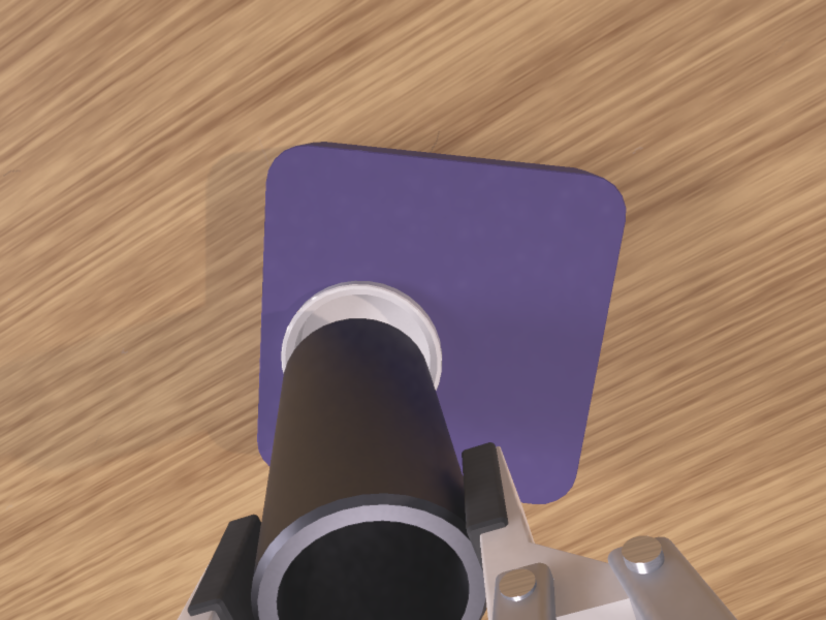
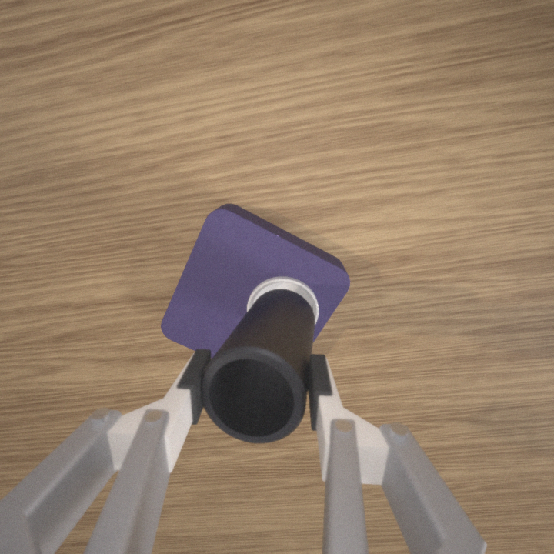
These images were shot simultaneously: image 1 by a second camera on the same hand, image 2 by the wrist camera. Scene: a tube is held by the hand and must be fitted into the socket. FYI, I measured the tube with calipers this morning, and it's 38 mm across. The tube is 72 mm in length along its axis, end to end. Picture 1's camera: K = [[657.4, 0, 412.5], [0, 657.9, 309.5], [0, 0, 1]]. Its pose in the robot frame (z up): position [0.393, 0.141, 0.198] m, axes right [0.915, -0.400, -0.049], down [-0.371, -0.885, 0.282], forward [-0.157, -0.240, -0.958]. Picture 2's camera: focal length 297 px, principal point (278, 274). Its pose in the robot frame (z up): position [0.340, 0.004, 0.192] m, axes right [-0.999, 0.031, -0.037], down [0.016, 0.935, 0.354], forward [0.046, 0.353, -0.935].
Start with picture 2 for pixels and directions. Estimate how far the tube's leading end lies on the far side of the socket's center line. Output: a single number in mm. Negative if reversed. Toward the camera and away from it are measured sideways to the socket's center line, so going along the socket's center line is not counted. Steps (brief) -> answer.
Picture 2: tip at (281, 320), socket at (282, 312)
Picture 1: tip at (357, 386), socket at (360, 363)
Let g be the gap along the axis, d the offset away from picture 2's camera, and s the offset to the right in picture 2
s ≈ -0.1 mm
In picture 2 it looks 4.6 mm out along the axis: 0.47 g + 0.88 d = 4.6
In picture 1 it looks 6.0 mm out along the axis: 0.38 g - 0.72 d + 0.58 s = 6.0
Solving: g = 12.8 mm, d = -1.6 mm
Answer: -1.6
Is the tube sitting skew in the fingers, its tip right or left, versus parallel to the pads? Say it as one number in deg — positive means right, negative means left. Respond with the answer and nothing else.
7
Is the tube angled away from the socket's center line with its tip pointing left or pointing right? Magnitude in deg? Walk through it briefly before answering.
Tip at (281, 320)
50 mm back along its center line: (264, 365)
If it were straight, that would be at (279, 379)
The difference has a component of 15.6 px left
At about 2.39 px/mm, that's 15.6 / 2.39 = 6.5 mm
Its back end leans asin(6.5 / 50) = 7° that way, so its tip points right
Answer: right, 7 degrees
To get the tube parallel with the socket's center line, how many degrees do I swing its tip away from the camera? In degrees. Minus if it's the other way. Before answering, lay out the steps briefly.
Tip at (281, 320)
50 mm back along its center line: (264, 365)
If it were straight, that would be at (279, 379)
The difference has a component of 12.4 px toward the camera
At about 1.95 px/mm, that's 12.4 / 1.95 = 6.4 mm
Its back end leans asin(6.4 / 50) = 7° that way, so its tip points away from the camera
Answer: -7
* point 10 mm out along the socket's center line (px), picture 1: (356, 376)
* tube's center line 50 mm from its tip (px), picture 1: (367, 509)
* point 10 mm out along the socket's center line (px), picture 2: (282, 320)
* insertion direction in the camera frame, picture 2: [0.04, -0.35, 0.93]
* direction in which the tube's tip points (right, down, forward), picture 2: [0.16, -0.22, 0.96]
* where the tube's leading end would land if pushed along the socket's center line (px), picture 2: (282, 310)
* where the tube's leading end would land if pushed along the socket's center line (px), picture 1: (363, 368)
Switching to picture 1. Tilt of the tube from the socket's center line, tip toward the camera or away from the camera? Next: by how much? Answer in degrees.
toward, 1 degree
